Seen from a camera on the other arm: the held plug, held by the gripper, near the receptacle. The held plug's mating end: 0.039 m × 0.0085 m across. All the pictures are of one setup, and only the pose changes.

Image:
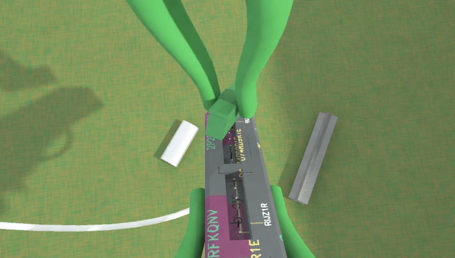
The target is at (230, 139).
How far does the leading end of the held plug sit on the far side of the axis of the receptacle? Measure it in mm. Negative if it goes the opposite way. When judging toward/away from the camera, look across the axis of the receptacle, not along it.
-1.9

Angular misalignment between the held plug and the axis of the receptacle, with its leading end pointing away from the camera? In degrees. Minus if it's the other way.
-3
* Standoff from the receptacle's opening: 14.2 mm

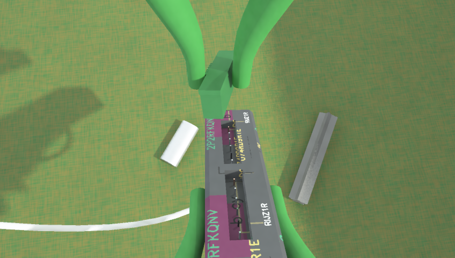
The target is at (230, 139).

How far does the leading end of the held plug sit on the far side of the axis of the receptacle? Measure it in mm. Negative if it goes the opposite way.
-6.6

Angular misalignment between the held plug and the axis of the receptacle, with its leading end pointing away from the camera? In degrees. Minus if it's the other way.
1
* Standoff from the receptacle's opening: 30.9 mm

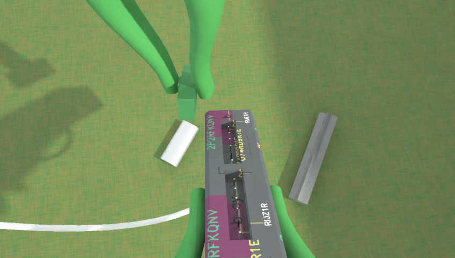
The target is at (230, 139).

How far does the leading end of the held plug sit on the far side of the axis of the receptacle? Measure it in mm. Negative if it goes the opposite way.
26.4

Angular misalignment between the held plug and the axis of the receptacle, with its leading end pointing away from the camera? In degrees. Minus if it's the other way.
1
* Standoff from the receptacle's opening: 9.5 mm

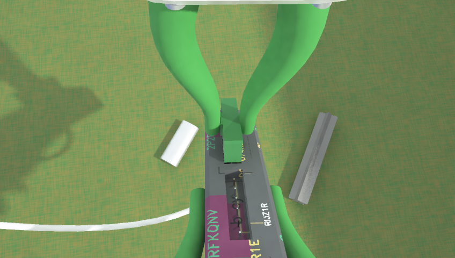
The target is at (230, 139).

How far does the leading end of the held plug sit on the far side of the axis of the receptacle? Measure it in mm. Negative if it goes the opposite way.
0.0

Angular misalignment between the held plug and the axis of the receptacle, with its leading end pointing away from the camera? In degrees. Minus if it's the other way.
0
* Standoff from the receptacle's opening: 0.6 mm

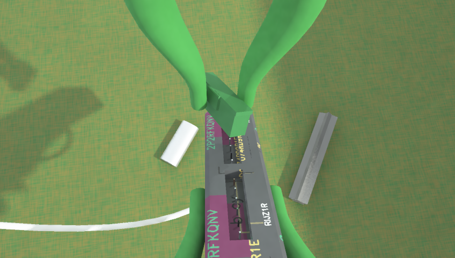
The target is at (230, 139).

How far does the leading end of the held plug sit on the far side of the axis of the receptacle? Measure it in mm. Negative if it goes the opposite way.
-1.7

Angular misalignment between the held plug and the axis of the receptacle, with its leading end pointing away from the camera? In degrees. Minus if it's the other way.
-2
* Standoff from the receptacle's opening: 17.2 mm

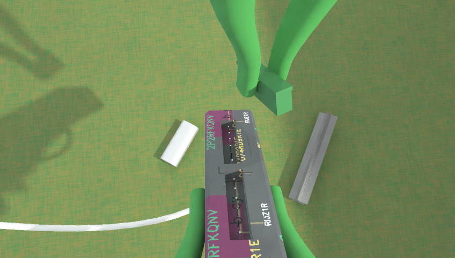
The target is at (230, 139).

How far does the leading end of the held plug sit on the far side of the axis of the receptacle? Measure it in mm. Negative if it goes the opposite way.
10.5

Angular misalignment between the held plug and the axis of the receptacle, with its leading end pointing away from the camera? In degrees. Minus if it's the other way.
5
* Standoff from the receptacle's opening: 22.5 mm
